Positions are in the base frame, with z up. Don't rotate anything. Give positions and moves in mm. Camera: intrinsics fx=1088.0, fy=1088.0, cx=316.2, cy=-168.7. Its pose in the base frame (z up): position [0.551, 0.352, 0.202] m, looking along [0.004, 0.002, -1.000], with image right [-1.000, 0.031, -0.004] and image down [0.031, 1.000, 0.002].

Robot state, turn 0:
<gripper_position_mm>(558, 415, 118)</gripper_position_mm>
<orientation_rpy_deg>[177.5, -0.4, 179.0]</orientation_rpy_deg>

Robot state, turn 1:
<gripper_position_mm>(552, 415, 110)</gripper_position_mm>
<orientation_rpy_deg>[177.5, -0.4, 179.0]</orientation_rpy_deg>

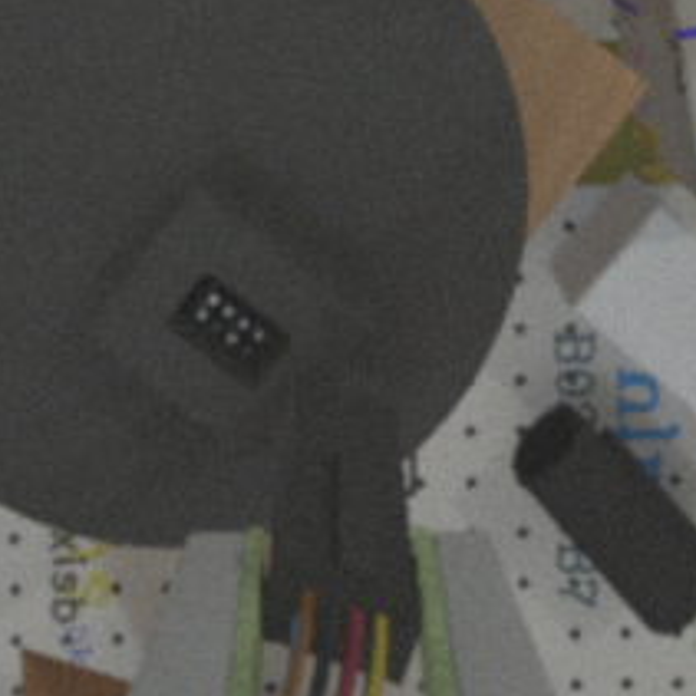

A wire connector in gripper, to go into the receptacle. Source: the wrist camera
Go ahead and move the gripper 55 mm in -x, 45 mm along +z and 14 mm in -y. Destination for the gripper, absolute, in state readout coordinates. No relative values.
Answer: (497, 401, 155)
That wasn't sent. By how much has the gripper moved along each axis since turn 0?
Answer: (-6, 0, -8)
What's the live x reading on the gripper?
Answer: 552
